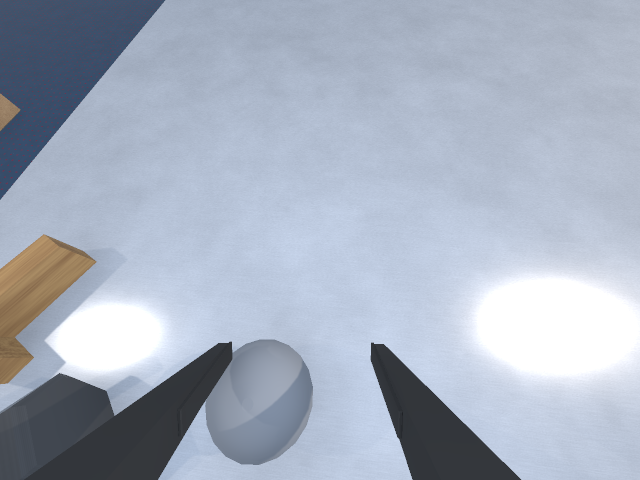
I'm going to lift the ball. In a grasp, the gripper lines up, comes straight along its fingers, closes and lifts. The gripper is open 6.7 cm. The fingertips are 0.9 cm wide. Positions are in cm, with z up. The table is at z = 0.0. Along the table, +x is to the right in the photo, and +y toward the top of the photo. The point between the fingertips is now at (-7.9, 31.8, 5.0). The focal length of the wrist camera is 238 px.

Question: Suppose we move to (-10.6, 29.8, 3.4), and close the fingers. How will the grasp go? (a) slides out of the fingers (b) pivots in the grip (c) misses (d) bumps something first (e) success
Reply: e

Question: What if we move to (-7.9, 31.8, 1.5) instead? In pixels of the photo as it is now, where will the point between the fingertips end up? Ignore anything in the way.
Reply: (305, 351)

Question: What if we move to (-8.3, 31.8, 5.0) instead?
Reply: (292, 350)
